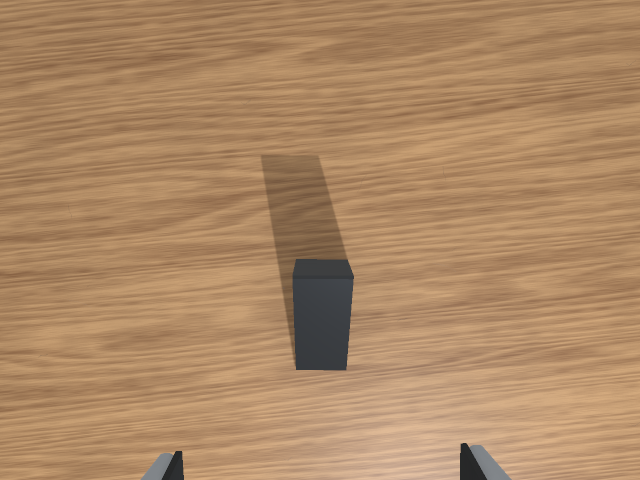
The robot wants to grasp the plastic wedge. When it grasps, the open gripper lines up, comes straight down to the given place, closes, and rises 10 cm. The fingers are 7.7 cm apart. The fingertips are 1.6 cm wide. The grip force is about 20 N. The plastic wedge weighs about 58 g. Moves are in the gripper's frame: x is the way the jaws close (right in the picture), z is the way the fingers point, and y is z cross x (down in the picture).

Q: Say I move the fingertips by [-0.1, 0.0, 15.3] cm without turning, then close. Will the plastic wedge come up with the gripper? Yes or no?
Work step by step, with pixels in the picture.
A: Open fingertips: [251, 317] and [381, 314]
Their height above the table: 2.5 cm
Way in: clear.
The fingers overlap it by 1.1 cm from their tips.
Width at the pads: 3.2 cm
Once gripped, the pads press on it head-on.
Weight: about 58 g
Center of mass: [321, 305], 0.3 cm horizontally from the middle of where it's gripped
The pads can hold that.
Answer: Yes

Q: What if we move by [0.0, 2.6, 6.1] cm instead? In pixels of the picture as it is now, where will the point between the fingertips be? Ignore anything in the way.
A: [321, 441]

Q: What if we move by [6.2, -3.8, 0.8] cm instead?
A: [537, 327]

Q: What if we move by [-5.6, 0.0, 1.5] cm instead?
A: [140, 449]

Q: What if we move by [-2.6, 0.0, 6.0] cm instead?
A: [255, 383]

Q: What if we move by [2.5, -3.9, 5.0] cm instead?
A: [384, 291]

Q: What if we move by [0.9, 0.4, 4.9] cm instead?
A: [344, 404]

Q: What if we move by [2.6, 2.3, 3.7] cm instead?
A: [394, 469]
